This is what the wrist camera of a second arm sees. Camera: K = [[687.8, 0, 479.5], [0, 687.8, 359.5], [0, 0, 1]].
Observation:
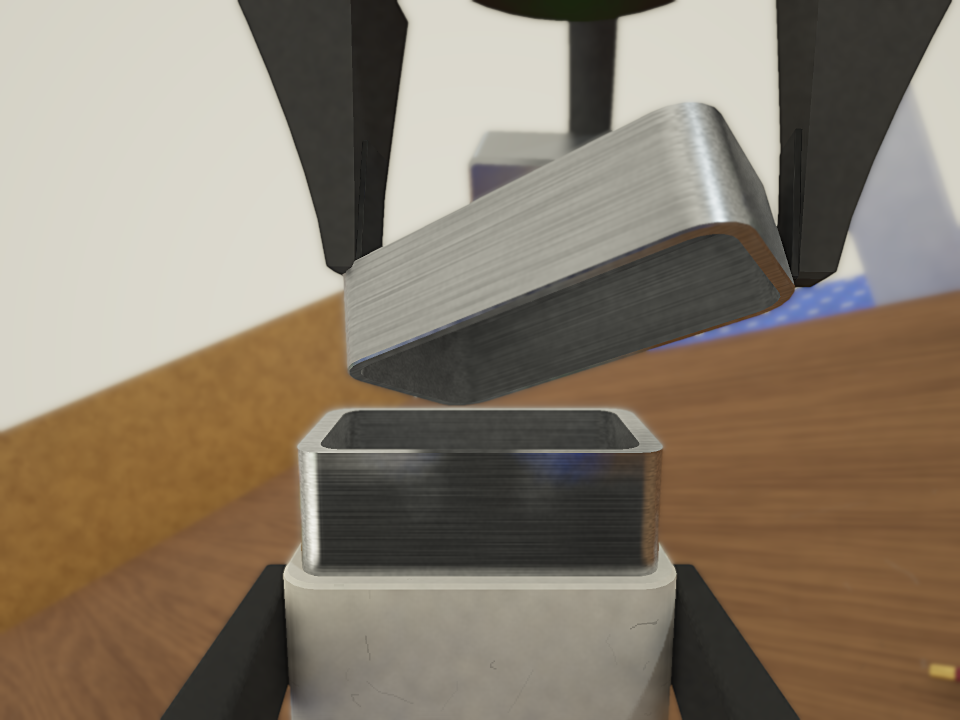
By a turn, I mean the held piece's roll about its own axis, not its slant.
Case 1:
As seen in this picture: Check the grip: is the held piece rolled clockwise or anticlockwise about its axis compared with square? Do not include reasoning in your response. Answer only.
anticlockwise
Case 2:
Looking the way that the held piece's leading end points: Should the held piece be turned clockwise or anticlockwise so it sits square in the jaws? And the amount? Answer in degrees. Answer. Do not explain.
anticlockwise, 25 degrees
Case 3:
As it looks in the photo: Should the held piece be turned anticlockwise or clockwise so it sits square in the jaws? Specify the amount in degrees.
clockwise, 25 degrees
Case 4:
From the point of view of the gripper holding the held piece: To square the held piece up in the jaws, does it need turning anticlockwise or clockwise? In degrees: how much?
anticlockwise, 25 degrees
